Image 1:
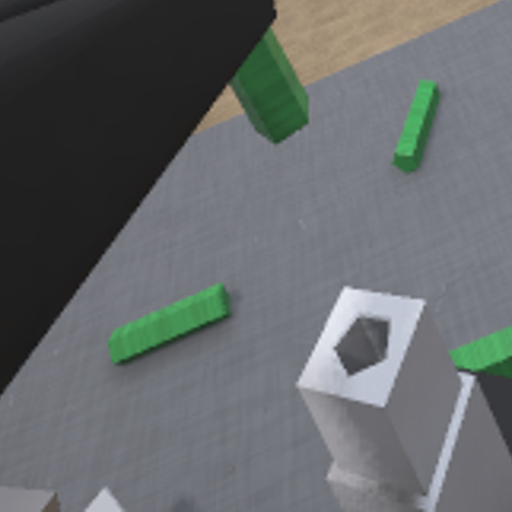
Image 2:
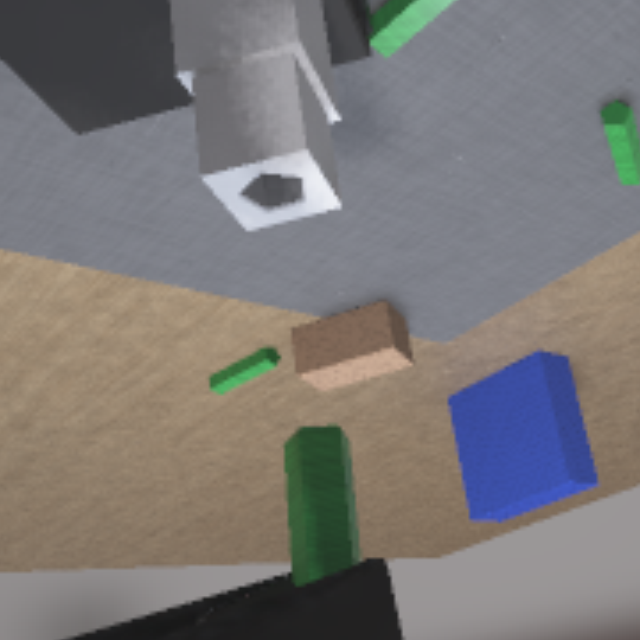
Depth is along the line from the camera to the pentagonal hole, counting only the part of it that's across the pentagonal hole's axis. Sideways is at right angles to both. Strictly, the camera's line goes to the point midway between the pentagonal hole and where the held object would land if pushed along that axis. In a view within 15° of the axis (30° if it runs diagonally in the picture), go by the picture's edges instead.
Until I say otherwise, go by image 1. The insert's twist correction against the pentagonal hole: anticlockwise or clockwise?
The twist correction is clockwise.
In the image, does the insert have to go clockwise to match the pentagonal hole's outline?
Yes.
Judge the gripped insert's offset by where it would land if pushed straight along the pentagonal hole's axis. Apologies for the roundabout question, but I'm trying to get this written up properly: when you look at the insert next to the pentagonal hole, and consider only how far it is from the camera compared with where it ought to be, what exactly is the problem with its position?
It's too far from the camera
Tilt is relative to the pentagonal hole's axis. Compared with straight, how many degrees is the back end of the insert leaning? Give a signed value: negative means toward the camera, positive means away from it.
-4°
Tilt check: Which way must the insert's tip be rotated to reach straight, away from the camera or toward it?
The tip must be rotated 4° toward the camera.
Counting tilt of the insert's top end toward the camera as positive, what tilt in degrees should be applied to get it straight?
-4°
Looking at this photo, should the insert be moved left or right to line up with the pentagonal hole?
It should be moved left.
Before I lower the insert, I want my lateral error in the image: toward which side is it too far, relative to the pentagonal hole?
The right.
